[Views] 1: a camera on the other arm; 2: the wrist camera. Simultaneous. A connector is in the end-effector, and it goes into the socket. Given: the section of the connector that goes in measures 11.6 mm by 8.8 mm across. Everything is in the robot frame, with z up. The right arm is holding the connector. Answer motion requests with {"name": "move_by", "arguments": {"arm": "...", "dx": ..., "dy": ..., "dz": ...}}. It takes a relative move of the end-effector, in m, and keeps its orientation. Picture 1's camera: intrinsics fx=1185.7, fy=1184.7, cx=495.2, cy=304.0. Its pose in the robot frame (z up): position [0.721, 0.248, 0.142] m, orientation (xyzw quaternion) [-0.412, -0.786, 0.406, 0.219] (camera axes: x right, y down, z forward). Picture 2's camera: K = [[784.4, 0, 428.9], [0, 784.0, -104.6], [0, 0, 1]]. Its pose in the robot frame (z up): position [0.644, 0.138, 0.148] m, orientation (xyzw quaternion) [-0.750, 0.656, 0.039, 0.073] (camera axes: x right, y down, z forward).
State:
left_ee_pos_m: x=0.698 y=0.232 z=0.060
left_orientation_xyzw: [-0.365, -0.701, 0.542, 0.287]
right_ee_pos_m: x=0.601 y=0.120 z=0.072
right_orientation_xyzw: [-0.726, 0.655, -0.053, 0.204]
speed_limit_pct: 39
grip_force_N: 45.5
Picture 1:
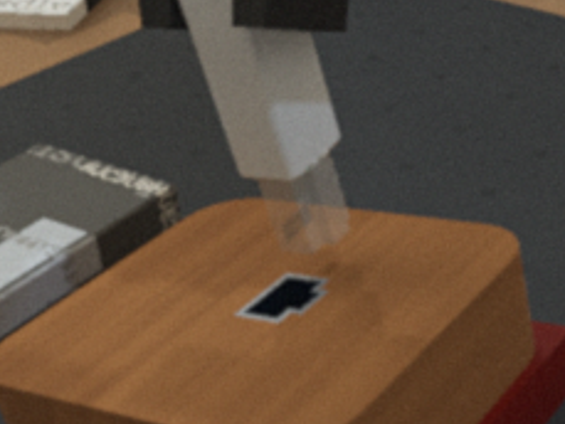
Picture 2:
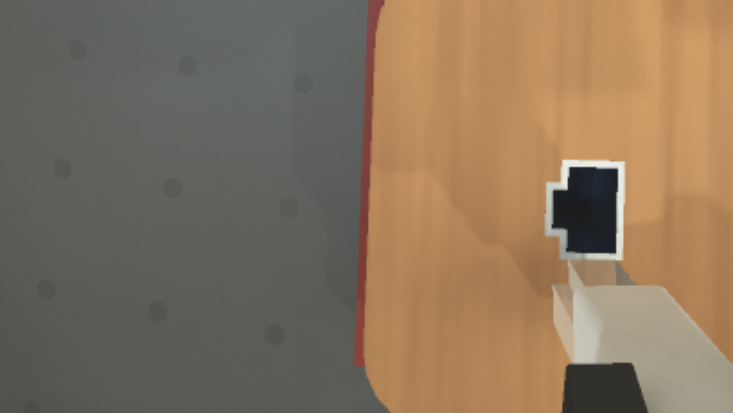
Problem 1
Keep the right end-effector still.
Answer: {"name": "move_by", "arguments": {"arm": "right", "dx": 0.000, "dy": 0.000, "dz": 0.000}}
